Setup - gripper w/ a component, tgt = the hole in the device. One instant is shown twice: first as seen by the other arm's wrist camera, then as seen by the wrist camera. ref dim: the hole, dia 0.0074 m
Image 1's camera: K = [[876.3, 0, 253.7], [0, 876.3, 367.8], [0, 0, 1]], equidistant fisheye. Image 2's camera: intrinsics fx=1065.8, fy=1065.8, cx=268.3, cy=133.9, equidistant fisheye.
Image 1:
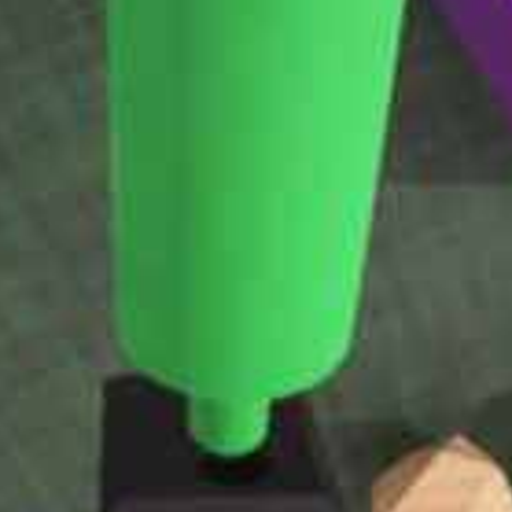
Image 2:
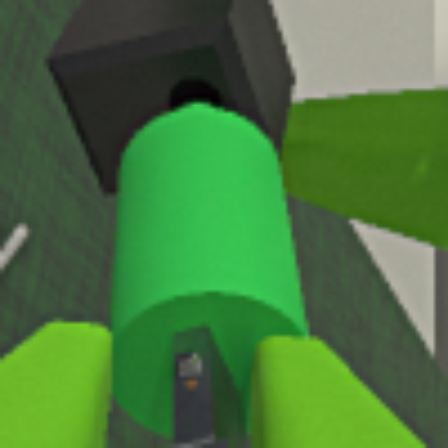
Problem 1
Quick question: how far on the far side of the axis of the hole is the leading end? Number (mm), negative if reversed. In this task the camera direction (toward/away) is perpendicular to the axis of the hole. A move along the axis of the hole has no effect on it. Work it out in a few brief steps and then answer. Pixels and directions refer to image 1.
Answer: Image 1: leading end at (227, 428), hole at (234, 462)
Image 2: leading end at (197, 126), hole at (195, 102)
Let g be the gap along the axis, d the offset away from image 1's camera, and s the offset to the right in image 1
s ≈ -0.9 mm
In image 1 it looks 3.2 mm out along the axis: 0.8 g + 0.59 d = 3.2
In image 2 it looks 1.3 mm across the axis (right is positive): -0.89 d - 0.46 s = 1.3
Solving: g = 4.7 mm, d = -1.0 mm
Answer: -1.0
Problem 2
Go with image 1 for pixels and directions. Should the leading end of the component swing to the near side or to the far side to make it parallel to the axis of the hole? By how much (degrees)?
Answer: 12° to the near side
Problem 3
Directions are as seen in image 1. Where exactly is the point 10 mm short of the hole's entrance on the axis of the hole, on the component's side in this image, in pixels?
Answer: (240, 375)
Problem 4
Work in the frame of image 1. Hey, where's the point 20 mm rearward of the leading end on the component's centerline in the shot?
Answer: (238, 251)
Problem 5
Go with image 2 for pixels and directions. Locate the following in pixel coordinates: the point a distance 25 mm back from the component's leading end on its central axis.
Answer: (202, 235)
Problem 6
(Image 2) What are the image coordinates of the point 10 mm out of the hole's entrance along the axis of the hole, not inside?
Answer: (181, 142)
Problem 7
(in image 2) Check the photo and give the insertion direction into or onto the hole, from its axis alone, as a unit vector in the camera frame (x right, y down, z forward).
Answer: [0.12, -0.52, 0.84]
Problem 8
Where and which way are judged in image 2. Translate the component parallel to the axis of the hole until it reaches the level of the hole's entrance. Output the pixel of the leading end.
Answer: (203, 108)
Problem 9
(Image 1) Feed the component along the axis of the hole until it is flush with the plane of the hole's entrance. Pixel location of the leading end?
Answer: (225, 467)
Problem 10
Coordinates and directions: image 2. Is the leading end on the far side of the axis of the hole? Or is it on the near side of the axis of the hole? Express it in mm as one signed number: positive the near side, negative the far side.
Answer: -0.4
